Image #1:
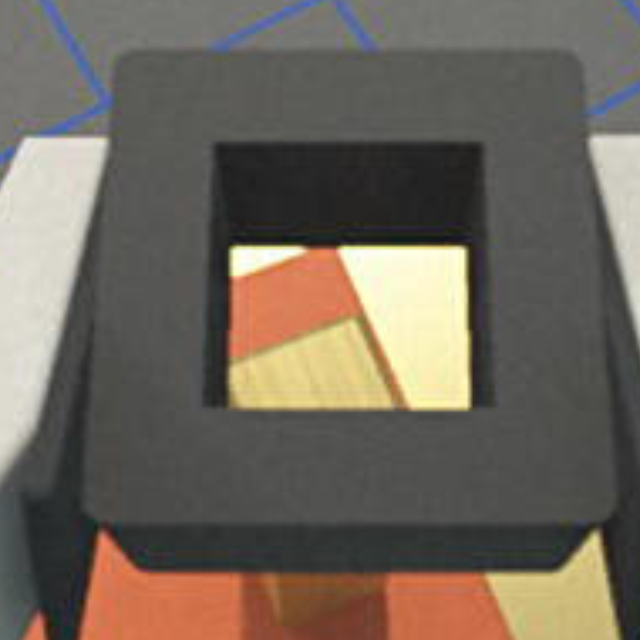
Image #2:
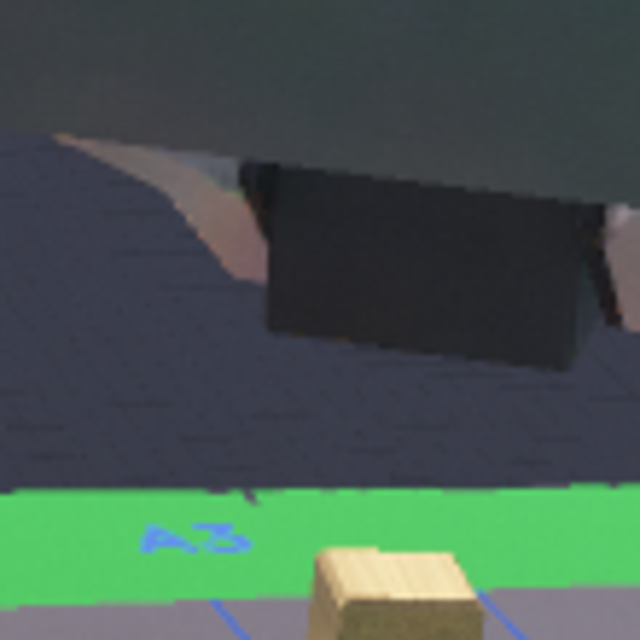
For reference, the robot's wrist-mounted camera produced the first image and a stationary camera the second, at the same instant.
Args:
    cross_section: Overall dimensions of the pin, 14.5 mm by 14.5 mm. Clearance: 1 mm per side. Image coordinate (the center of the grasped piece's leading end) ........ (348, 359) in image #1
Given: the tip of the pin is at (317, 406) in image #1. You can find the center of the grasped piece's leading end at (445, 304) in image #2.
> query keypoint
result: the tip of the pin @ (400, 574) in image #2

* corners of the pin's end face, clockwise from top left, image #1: (225, 369), (355, 319), (410, 444), (277, 498)
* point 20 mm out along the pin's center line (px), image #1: (319, 331)
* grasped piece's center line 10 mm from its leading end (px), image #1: (348, 313)
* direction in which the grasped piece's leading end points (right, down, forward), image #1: [0.01, 0.41, 0.91]
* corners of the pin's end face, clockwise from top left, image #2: (326, 549), (449, 553), (475, 599), (349, 596)
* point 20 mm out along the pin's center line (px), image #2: (423, 380)
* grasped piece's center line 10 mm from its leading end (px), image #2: (454, 200)
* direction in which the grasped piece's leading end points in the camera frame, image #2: [-0.05, 0.84, 0.54]
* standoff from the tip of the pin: 29 mm
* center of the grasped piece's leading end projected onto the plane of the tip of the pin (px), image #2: (409, 596)
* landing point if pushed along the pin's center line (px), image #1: (339, 466)
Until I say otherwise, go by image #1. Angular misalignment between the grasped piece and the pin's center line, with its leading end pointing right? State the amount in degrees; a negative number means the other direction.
1
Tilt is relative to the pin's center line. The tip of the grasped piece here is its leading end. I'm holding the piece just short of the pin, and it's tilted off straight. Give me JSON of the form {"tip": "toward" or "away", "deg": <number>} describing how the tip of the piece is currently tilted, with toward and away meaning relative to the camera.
{"tip": "away", "deg": 2}
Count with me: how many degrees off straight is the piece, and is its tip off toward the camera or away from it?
2 degrees, away from the camera.
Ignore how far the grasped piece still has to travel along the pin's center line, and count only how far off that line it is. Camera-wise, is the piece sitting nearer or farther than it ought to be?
nearer
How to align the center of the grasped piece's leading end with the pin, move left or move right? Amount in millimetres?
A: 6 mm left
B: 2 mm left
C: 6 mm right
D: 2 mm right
B
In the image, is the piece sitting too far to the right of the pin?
Yes
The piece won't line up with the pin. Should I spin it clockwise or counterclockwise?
Spin it 23° counterclockwise.
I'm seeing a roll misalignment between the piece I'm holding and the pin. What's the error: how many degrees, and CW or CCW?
23° CW
